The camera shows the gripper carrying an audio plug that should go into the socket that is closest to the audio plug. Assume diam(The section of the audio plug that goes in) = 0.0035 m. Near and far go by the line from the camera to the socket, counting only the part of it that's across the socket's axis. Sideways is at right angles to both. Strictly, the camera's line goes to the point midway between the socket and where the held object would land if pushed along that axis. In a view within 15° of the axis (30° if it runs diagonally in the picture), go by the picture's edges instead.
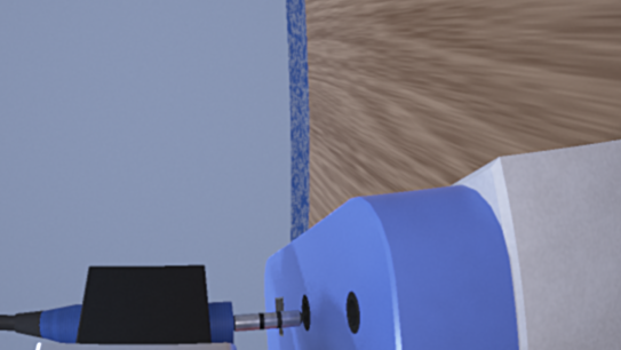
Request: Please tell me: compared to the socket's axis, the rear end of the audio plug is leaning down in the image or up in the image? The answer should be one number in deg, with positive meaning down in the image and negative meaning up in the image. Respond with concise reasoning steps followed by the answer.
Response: Tip at x=301, y=317
50 mm back along its center line: x=55, y=325
If it were straight, that would be at x=54, y=327
The difference has a component of 2.9 px up in the image
At about 4.73 px/mm, that's 2.9 / 4.73 = 0.6 mm
Its rear end leans asin(0.6 / 50) = 1° that way, so its tip points down in the image
Answer: -1
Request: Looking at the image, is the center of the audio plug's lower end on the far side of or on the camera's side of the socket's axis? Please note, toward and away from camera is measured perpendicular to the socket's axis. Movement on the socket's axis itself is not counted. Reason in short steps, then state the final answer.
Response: Tip at x=301, y=317, socket at x=306, y=312
Gap along the axis ≈ 0.2 mm
Pushed straight in, it lands at x=302, y=317
Its miss has a component of 4.4 px away from the camera
Scale that way ≈ 1.07 px/mm
Offset = 4.4 / 1.07 = 4.1 mm
Answer: Far side
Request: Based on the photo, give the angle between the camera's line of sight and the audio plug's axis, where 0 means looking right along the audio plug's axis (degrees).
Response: 79°
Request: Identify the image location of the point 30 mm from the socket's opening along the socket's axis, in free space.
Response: x=151, y=323
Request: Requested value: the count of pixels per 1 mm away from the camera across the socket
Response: 1.1
